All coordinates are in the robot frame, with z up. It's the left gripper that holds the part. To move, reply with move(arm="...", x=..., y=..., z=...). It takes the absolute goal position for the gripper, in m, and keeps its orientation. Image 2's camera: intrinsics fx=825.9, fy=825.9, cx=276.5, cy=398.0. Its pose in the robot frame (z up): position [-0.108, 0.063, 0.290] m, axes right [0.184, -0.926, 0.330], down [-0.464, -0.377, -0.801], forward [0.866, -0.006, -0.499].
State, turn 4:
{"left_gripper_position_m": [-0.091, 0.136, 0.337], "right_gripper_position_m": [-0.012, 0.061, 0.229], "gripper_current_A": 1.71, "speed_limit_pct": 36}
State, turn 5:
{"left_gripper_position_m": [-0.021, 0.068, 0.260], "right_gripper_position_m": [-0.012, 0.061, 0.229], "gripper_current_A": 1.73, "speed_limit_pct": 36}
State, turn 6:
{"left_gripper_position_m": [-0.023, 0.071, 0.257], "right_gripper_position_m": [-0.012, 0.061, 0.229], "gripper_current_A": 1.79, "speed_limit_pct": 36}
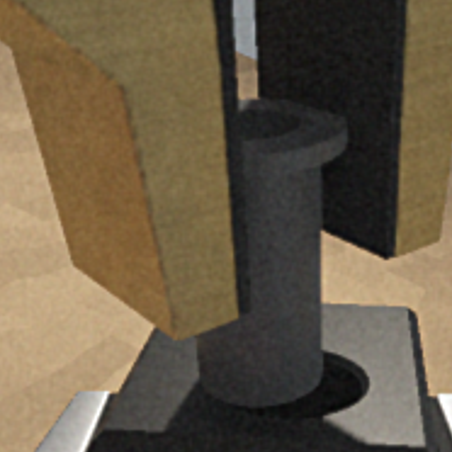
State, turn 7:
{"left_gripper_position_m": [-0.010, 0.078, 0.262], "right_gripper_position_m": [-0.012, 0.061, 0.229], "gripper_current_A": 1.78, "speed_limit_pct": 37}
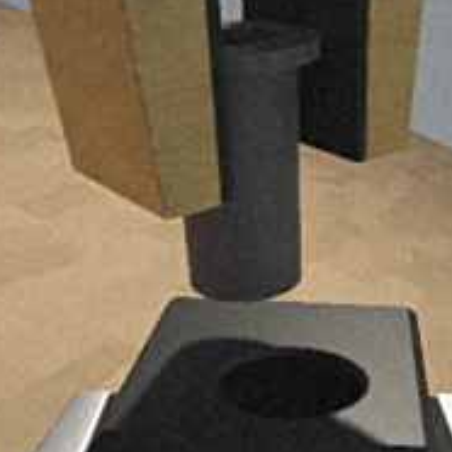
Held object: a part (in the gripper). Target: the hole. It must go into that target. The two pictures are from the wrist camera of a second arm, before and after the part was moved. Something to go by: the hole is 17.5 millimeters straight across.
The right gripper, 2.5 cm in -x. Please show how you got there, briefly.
Now at [-0.012, 0.061, 0.229]
Move by [-0.025, 0.000, 0.000]
x: -0.012 - 0.025 = -0.037
y: 0.061 + 0.000 = 0.061
z: 0.229 + 0.000 = 0.229
Answer: move(arm="right", x=-0.037, y=0.061, z=0.229)

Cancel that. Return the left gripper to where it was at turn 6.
move(arm="left", x=-0.023, y=0.071, z=0.257)
